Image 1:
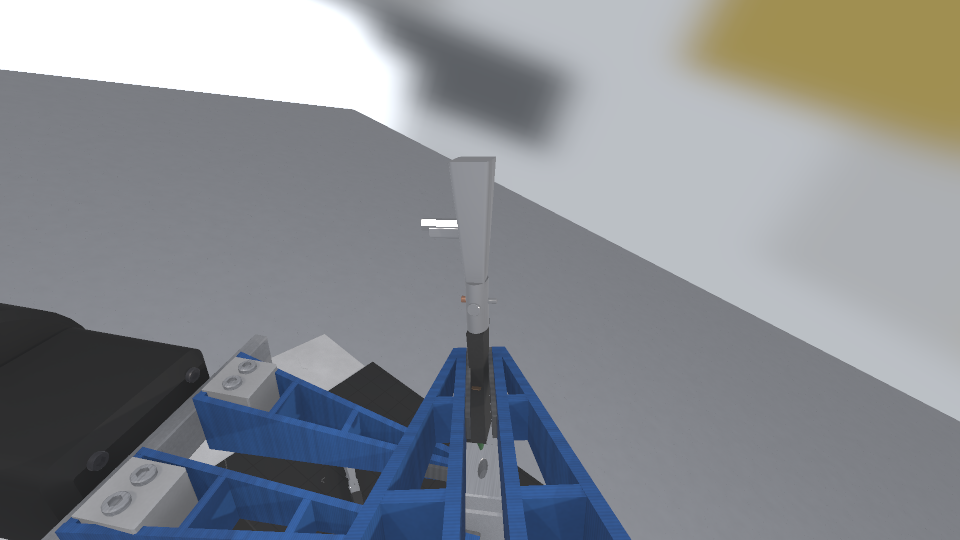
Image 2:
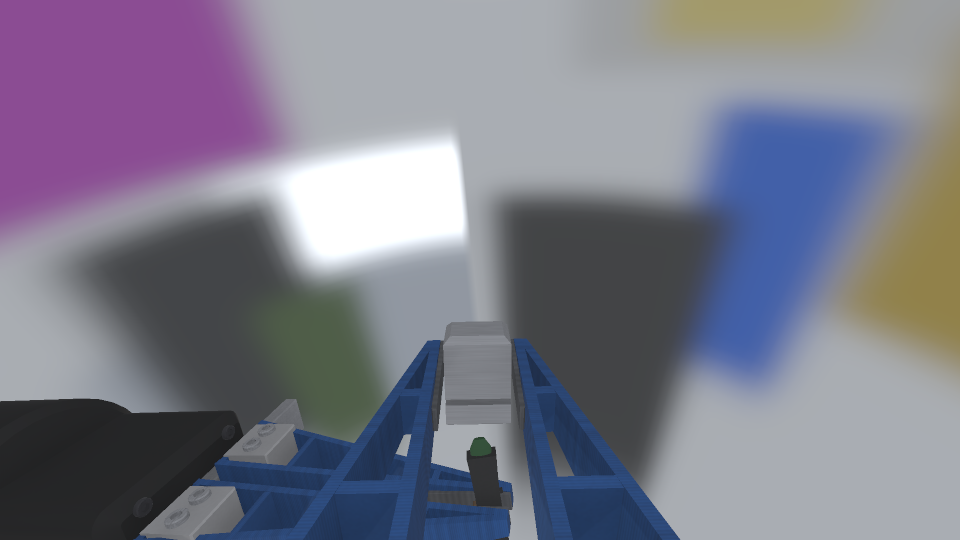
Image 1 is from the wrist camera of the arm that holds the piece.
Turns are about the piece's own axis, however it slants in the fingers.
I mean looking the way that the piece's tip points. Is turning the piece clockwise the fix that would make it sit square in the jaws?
No
